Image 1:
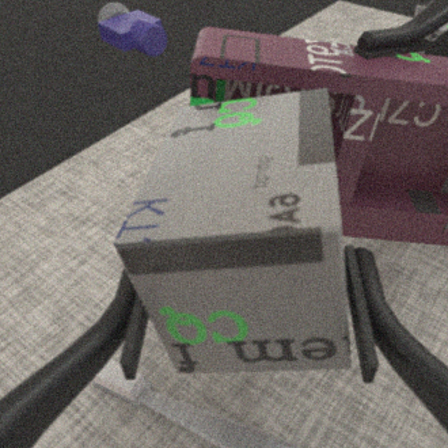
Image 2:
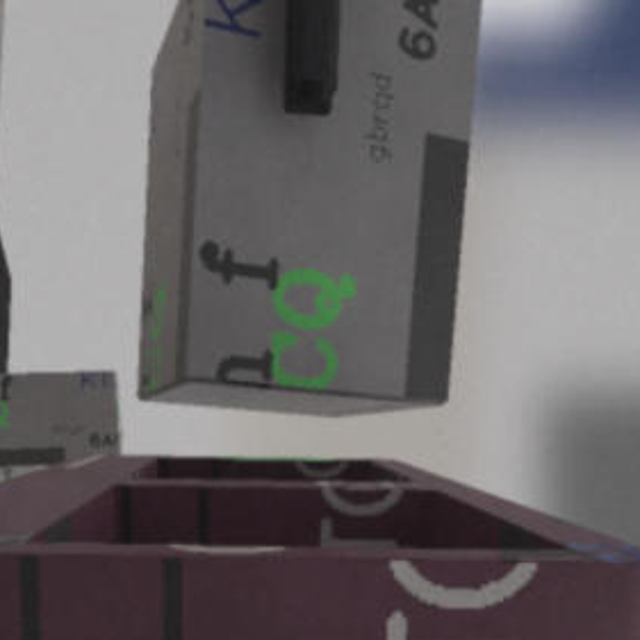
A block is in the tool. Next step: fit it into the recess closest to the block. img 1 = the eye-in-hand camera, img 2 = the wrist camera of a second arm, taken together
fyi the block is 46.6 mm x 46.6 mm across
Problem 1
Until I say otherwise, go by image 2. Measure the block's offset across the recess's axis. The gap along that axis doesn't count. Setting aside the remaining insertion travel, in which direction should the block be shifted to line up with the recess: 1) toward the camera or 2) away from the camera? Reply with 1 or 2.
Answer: 1
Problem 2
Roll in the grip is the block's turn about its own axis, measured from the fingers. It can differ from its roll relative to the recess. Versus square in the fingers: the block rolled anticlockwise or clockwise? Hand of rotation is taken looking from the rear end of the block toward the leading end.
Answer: anticlockwise
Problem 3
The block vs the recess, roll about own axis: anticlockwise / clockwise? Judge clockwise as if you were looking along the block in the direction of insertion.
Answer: anticlockwise
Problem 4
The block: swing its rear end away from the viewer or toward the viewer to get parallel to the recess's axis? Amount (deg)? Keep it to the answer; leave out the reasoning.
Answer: 5° toward
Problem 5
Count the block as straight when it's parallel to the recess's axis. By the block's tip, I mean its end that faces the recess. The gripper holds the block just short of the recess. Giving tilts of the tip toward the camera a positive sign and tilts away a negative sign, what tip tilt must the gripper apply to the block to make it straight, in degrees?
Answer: -5°
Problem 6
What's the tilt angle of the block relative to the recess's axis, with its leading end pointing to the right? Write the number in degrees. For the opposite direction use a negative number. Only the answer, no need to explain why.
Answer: -2
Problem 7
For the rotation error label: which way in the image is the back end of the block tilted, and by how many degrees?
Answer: Right, 2°
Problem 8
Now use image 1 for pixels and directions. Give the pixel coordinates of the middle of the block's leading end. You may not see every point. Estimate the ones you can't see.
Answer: (264, 161)
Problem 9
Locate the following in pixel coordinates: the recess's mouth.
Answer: (275, 147)
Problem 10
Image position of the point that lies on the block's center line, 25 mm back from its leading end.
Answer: (258, 204)
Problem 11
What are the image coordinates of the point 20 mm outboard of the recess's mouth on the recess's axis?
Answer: (277, 180)
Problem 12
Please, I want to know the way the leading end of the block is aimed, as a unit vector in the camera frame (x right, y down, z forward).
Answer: [0.08, -0.64, 0.77]
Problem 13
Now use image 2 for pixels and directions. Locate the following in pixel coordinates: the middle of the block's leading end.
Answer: (276, 403)
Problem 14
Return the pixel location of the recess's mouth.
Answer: (267, 468)
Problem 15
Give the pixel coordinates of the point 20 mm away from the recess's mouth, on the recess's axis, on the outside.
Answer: (270, 360)
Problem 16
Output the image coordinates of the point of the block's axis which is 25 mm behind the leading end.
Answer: (284, 270)
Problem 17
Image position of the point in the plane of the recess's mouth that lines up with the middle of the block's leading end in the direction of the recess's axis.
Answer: (274, 466)
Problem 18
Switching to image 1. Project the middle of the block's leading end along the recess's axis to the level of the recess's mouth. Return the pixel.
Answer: (263, 142)
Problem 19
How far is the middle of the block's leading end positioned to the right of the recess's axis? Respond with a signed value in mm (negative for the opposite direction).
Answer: -4
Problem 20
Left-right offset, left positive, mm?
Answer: 4 mm
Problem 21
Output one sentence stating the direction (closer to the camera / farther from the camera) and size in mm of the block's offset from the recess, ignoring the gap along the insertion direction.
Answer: The block is 2 mm closer to the camera.
